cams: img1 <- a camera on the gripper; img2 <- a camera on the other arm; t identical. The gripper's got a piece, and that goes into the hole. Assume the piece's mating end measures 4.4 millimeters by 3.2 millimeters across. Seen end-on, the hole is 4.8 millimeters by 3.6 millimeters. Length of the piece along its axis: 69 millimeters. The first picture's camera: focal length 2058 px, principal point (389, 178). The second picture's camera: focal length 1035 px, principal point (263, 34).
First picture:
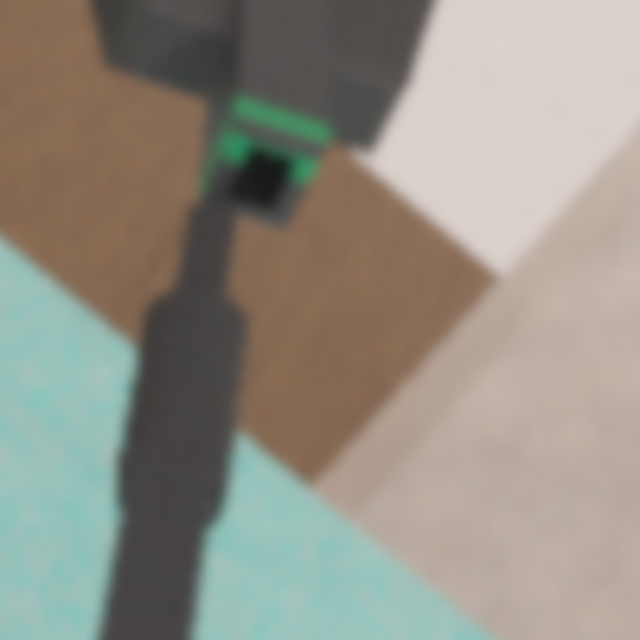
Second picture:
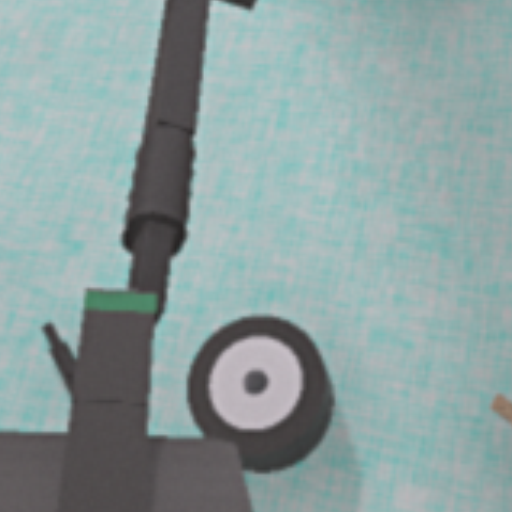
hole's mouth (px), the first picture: (261, 179)
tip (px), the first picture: (211, 229)
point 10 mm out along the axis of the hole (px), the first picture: (258, 278)
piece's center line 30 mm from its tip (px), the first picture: (157, 573)
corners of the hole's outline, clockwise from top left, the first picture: (249, 142), (301, 159), (274, 214), (222, 198)
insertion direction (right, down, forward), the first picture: [-0.03, -0.60, 0.80]
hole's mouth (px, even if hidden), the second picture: (120, 313)
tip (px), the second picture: (142, 321)
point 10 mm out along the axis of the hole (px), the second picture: (127, 231)
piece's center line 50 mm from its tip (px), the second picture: (184, 16)
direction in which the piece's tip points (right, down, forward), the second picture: [-0.02, 0.59, -0.81]
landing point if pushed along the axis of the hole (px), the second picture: (141, 339)
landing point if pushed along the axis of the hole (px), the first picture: (212, 210)
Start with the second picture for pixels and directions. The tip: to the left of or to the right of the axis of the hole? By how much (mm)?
right, 2.1 mm
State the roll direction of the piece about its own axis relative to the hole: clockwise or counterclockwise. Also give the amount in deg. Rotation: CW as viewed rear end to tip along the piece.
counterclockwise, 16 degrees
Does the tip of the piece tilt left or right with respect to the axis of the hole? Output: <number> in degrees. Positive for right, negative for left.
-3
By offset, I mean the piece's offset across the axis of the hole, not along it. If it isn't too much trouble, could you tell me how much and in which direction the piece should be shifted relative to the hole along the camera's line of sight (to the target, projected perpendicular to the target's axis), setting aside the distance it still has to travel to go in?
3.5 mm toward the camera
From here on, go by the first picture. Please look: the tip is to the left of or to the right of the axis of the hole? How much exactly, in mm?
left, 3.1 mm
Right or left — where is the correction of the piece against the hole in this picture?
Right
